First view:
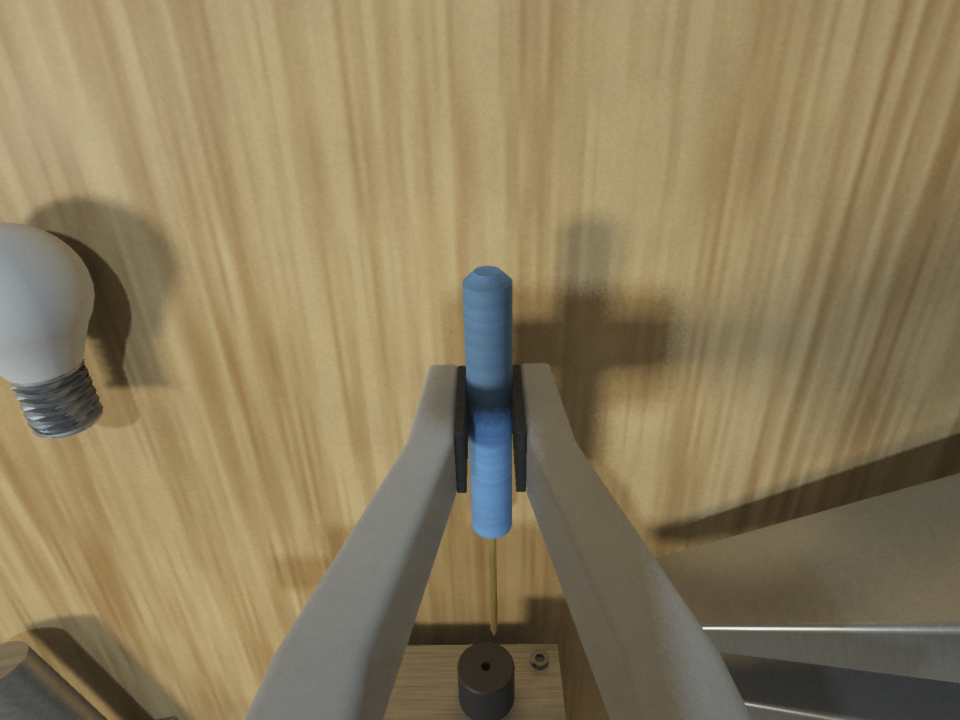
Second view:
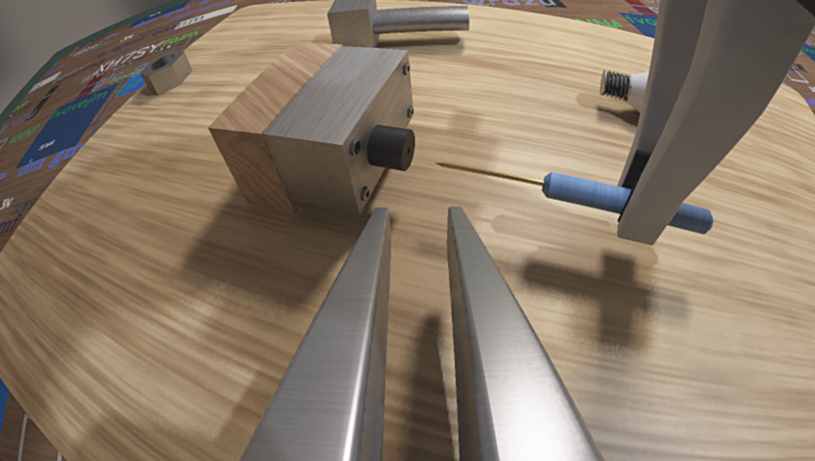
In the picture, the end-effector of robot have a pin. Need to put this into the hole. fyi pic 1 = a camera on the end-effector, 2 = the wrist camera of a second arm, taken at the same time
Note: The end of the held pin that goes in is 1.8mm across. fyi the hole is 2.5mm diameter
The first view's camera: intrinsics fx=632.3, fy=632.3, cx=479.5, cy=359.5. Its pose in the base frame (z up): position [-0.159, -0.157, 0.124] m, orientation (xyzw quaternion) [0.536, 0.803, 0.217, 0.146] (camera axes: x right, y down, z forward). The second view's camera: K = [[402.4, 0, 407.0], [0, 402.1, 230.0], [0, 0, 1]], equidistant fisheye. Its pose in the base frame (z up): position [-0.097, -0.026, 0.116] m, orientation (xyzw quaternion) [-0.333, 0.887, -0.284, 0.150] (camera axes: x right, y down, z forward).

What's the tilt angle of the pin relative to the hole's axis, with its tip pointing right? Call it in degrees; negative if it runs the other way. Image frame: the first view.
0
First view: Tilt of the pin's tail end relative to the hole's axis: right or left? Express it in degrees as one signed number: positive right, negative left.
0
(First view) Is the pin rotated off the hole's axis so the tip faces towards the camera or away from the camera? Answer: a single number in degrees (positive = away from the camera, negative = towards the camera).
0
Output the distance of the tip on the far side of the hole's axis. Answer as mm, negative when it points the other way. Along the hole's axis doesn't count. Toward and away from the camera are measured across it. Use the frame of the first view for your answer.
2
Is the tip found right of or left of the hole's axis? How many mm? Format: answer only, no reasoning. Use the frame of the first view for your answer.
2 mm right
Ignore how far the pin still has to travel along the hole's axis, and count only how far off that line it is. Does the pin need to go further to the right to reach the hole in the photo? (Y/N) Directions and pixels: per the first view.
N
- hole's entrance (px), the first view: (485, 666)
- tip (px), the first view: (494, 635)
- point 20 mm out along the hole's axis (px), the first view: (484, 615)
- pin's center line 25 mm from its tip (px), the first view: (492, 566)
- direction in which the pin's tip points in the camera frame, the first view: [0.02, 0.86, 0.51]
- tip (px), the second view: (435, 163)
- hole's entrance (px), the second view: (408, 150)
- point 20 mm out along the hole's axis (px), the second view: (465, 160)
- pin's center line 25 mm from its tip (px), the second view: (508, 176)
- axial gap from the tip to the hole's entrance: 10 mm
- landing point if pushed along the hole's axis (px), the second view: (407, 158)
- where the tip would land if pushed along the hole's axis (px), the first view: (494, 660)
